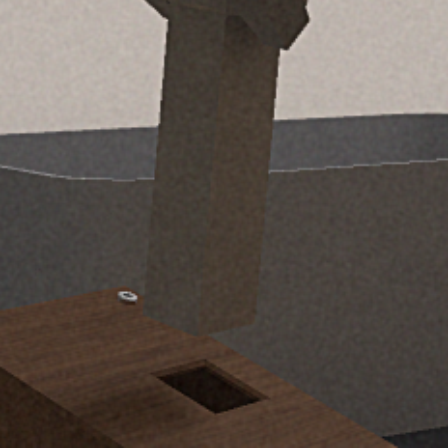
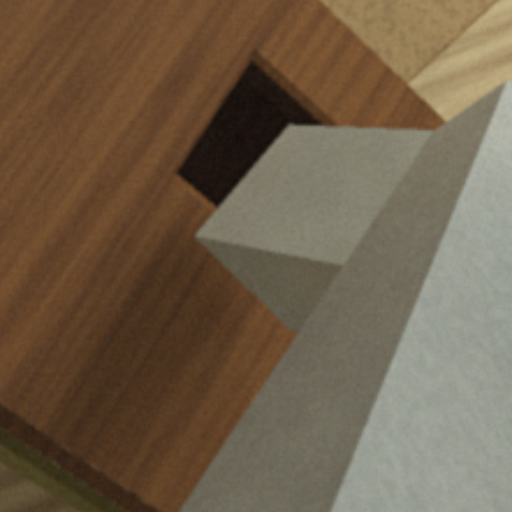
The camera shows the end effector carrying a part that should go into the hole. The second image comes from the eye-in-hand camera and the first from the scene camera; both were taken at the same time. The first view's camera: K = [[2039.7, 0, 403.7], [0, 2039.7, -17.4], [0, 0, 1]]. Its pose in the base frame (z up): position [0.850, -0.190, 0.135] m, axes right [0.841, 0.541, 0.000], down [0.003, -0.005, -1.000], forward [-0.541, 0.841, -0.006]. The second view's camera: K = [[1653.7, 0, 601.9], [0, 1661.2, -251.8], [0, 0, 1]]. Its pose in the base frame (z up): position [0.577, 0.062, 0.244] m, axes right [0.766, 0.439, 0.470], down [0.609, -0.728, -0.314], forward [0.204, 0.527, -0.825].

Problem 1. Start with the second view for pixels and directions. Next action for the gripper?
Swing the part's back end 12° to the far side, pivoting on its tip. Turn it 7° counterclockwise, as seen from its back end. Move the part 6.8 mm toward the top of the picture and 4.5 mm to the far side. Then slide it straight in.
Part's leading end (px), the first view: (198, 319)
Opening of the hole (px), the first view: (210, 385)
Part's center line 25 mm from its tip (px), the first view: (210, 186)
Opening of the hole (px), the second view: (262, 153)
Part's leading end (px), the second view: (289, 226)
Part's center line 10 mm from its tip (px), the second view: (330, 233)
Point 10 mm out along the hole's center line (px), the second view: (314, 162)
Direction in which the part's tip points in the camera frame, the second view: [-0.56, 0.17, 0.81]
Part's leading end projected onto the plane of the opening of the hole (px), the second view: (214, 210)
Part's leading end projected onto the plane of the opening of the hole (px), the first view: (177, 390)
